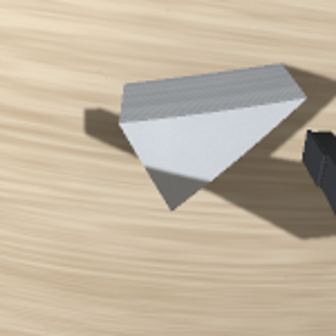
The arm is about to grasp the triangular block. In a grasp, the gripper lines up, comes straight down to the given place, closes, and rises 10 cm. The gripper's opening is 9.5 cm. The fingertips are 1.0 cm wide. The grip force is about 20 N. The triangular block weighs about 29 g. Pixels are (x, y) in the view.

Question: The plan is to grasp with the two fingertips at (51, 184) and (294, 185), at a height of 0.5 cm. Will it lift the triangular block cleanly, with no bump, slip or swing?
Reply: No.
